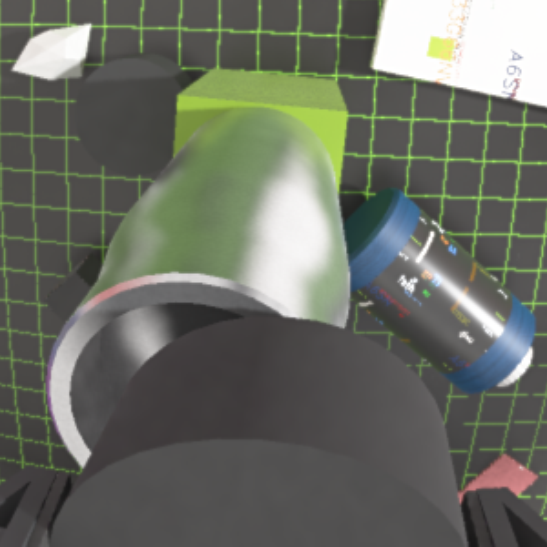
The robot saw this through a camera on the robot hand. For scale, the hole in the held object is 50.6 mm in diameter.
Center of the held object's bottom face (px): (277, 461)
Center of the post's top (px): (190, 414)
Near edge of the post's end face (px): (208, 284)
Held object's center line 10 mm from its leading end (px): (271, 501)
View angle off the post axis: 34°
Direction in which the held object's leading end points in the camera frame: [0.14, -0.17, 0.98]
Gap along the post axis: 2 mm
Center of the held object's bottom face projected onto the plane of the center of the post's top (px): (278, 452)
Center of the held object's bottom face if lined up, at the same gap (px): (187, 422)

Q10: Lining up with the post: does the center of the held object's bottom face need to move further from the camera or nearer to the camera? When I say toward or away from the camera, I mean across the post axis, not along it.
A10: Nearer

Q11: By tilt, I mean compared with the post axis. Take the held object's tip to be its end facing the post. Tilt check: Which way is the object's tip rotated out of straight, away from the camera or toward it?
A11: The tip is rotated 2° toward the camera.

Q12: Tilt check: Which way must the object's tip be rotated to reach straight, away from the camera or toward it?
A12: The tip must be rotated 2° away from the camera.

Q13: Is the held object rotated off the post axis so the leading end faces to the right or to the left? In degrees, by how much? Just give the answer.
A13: 2° right

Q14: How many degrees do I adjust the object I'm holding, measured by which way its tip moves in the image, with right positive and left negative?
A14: -2°

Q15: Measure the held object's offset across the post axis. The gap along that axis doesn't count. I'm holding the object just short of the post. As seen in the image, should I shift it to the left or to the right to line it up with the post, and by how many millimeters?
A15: To the left, 15 mm
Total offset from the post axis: 16 mm
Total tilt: 3°
